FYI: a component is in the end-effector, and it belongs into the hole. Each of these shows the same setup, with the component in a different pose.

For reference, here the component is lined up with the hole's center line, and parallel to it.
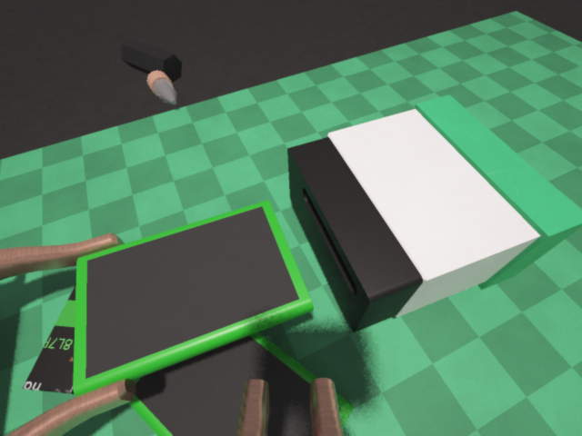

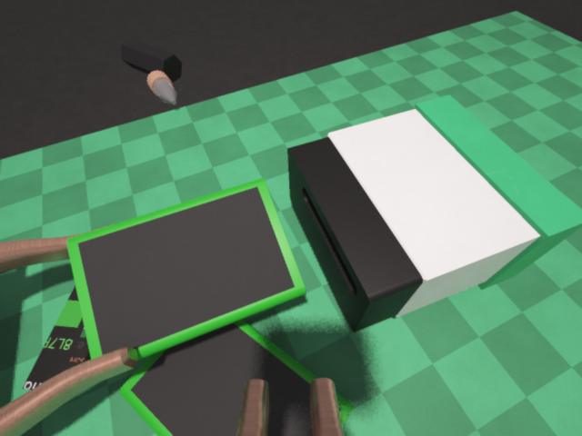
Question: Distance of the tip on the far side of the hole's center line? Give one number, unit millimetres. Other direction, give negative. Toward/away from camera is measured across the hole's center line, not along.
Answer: 5
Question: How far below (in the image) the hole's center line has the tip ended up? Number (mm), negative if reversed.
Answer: -9
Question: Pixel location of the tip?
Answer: (283, 233)
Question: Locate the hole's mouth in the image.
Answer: (326, 236)
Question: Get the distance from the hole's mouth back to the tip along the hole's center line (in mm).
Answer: 21

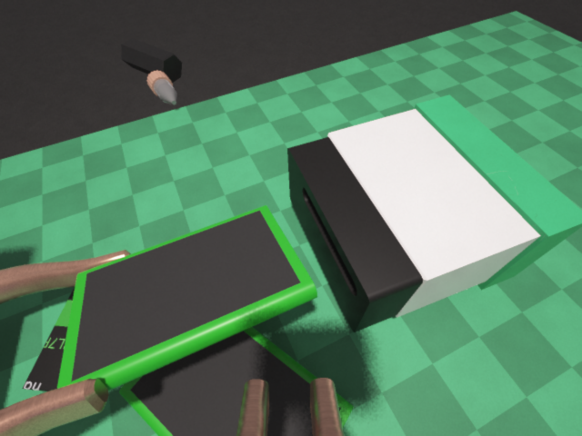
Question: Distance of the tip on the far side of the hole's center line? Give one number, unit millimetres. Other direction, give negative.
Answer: -4
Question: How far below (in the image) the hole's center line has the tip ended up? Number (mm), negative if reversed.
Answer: -3
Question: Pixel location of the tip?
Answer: (288, 244)
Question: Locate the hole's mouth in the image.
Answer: (326, 236)
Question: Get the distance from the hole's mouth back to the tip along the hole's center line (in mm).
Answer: 22

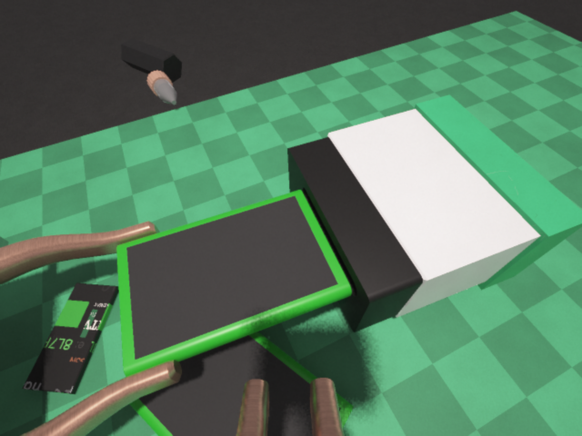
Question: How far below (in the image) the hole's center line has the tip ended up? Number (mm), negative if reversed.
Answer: 0
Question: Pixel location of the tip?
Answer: (322, 237)
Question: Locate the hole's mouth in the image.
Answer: (326, 236)
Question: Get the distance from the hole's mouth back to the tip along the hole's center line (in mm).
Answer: 2

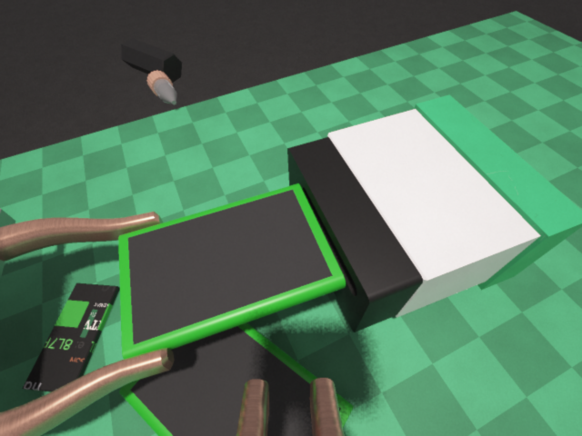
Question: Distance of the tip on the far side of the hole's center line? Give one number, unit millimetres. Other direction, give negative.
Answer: 2
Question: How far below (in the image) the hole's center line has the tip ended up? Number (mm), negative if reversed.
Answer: -4
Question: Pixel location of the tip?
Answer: (319, 230)
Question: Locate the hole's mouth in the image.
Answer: (326, 236)
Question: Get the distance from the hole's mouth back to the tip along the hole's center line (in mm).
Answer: 2
